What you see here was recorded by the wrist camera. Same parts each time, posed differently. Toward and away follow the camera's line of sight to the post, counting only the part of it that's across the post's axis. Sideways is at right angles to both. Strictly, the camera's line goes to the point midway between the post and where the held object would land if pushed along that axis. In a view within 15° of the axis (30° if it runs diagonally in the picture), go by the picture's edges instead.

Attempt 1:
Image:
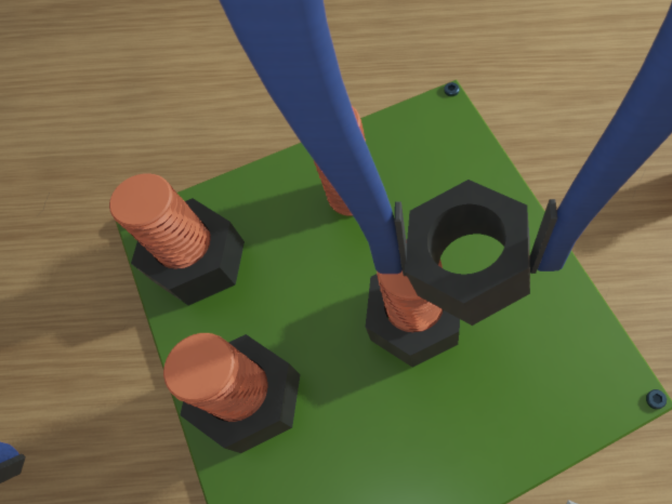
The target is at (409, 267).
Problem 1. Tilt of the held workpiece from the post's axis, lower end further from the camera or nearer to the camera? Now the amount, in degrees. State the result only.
nearer, 2°

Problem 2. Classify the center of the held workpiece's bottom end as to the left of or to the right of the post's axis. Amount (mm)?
right, 18.8 mm

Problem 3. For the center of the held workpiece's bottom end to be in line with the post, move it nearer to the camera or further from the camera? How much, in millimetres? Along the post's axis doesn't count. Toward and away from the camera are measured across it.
further, 0.8 mm

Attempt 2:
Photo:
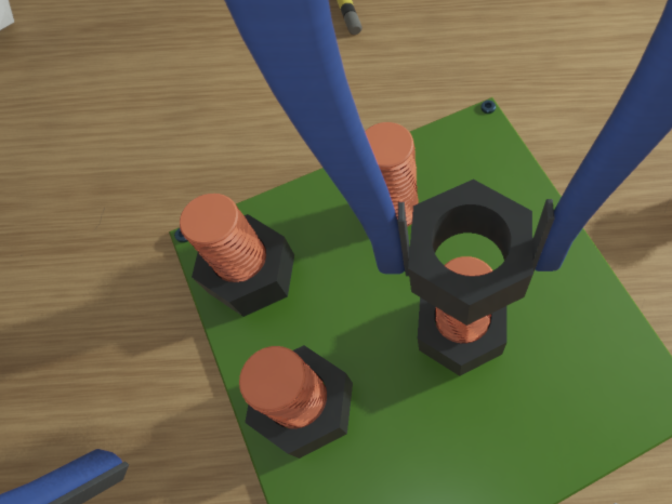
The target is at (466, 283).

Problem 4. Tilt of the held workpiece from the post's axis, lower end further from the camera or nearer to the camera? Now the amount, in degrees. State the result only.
0°

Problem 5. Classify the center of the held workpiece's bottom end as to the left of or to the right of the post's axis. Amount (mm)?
0.0 mm

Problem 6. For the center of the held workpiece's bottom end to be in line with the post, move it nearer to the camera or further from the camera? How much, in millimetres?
0.0 mm

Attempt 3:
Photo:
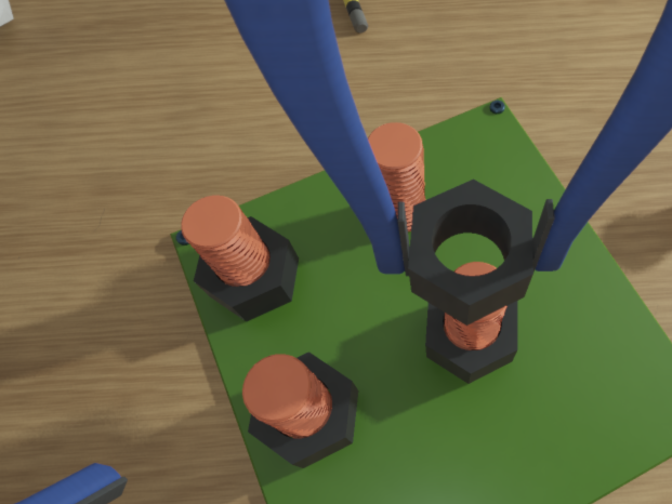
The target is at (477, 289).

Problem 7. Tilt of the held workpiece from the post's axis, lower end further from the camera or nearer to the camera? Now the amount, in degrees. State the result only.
0°

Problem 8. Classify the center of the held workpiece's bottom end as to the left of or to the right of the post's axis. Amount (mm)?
left, 3.6 mm

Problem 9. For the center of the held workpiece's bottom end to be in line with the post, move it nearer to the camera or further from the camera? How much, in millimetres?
nearer, 3.5 mm

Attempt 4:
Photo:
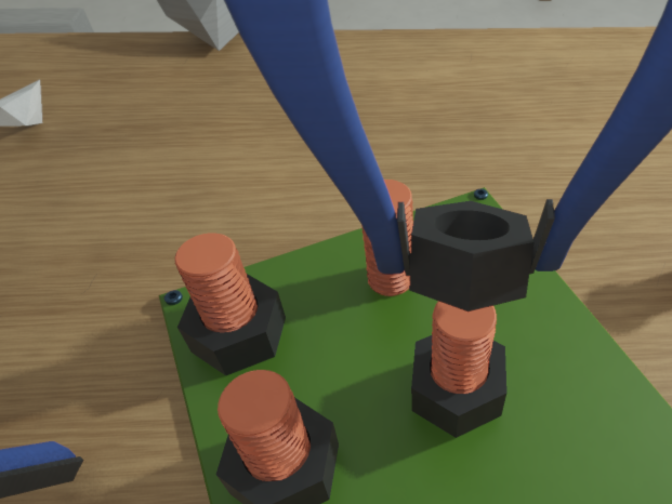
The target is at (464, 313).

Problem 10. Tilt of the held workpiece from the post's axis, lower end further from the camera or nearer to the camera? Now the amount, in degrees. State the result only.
nearer, 22°

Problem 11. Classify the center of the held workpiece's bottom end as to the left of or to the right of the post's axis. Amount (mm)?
left, 0.3 mm

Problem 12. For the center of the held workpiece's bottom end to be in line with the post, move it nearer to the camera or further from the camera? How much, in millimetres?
nearer, 2.0 mm

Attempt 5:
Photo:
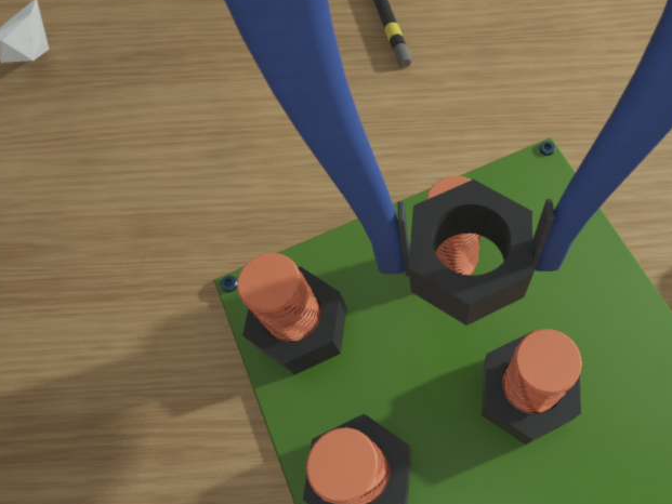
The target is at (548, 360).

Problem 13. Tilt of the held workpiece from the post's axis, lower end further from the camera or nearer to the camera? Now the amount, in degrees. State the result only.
nearer, 1°

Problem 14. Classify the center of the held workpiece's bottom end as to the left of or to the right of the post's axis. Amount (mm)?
left, 30.5 mm

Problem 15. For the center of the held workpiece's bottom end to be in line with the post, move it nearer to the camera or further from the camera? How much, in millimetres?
nearer, 15.7 mm

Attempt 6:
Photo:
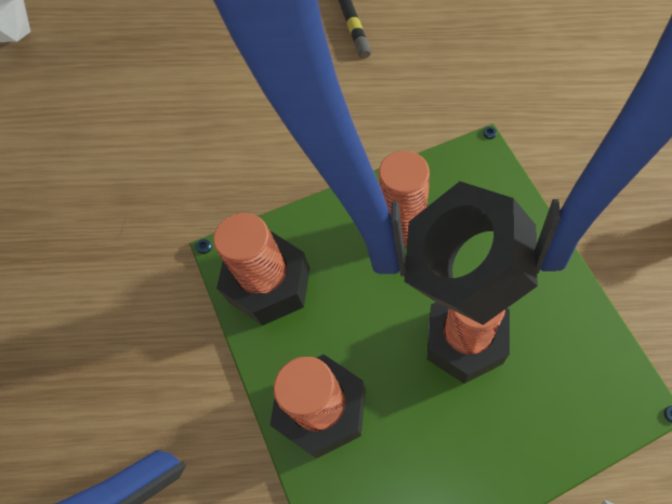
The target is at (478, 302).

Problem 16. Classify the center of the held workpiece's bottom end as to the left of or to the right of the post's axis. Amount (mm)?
left, 2.0 mm

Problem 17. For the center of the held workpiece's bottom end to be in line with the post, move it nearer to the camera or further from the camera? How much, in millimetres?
further, 2.1 mm

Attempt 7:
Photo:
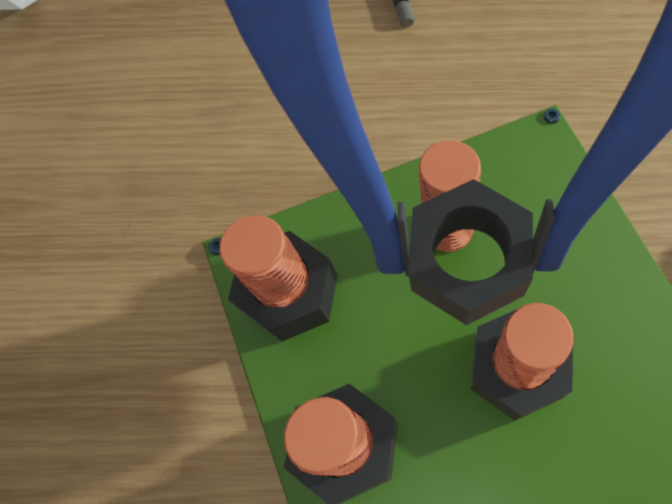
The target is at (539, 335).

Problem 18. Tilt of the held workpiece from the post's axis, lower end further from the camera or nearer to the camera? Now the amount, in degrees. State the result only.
further, 3°

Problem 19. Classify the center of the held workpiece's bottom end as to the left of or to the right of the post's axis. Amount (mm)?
left, 25.2 mm

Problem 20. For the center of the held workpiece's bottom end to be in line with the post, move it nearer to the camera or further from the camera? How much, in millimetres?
nearer, 13.5 mm

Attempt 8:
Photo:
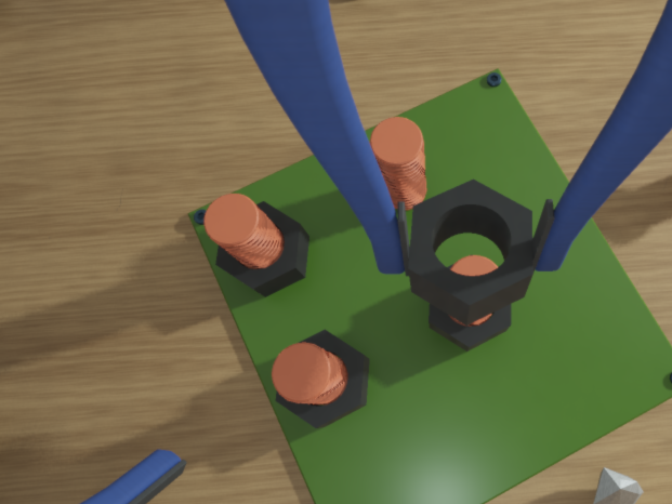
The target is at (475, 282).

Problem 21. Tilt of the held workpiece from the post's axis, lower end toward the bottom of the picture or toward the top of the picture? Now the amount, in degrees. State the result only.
down, 9°

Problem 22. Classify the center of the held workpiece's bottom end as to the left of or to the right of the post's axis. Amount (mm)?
left, 3.5 mm

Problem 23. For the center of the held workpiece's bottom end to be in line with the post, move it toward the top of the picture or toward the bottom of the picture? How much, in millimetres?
up, 1.5 mm
